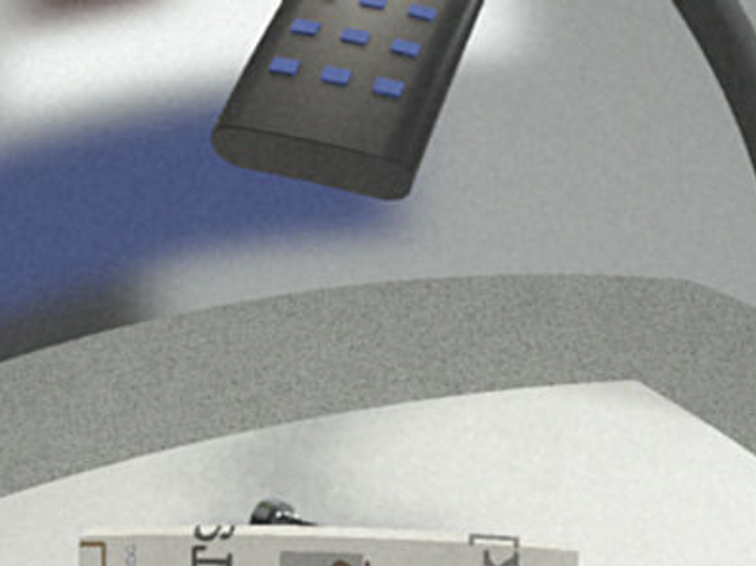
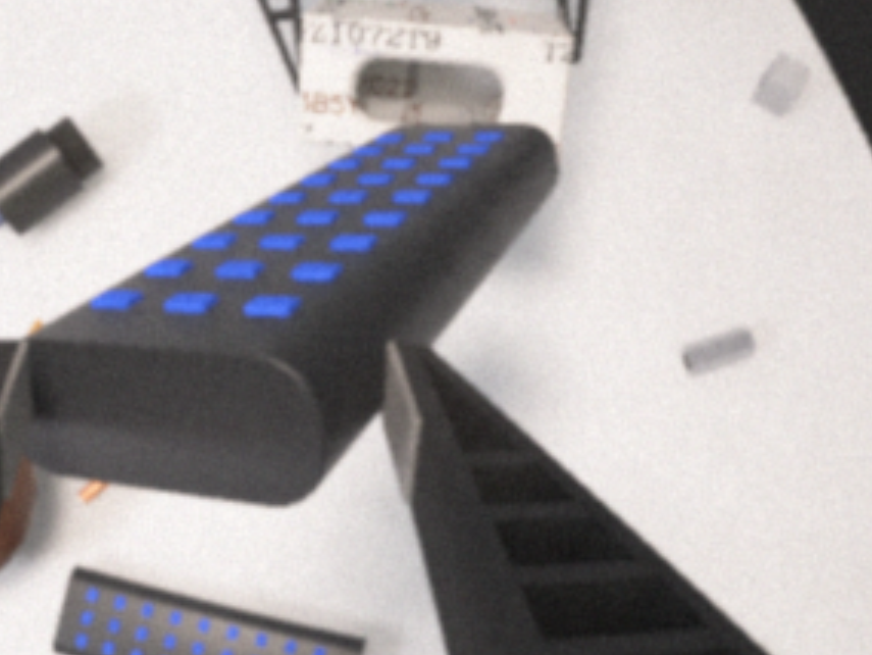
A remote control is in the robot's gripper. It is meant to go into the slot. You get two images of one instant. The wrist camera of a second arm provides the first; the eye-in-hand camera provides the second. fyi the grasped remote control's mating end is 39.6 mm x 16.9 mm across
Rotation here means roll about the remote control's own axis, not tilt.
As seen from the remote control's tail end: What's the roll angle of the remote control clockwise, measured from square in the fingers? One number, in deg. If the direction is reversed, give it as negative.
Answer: -9
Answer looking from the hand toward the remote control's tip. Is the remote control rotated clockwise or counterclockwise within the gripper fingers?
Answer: Counterclockwise
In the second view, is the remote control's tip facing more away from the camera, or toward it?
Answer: Away
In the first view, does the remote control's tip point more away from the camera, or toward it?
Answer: Toward
